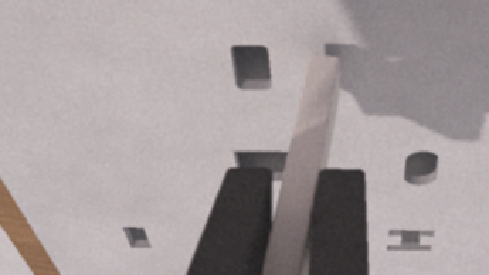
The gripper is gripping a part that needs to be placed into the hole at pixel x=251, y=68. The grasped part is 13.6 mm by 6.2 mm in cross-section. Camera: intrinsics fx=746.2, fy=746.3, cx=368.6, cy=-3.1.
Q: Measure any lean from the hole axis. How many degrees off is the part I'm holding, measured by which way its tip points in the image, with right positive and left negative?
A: 7°
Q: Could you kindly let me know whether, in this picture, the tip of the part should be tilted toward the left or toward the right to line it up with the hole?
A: The tip should be tilted toward the left.
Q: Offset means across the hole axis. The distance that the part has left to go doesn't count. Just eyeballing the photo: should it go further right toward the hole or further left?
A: It should go further left.
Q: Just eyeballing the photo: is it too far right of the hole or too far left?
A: It's too far right.
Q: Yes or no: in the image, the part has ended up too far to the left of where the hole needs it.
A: No
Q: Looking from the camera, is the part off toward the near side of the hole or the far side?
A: Near side
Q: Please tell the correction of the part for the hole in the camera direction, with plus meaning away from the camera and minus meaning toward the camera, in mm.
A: +5.5 mm
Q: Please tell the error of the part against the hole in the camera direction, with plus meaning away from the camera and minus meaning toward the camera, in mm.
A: -5.5 mm
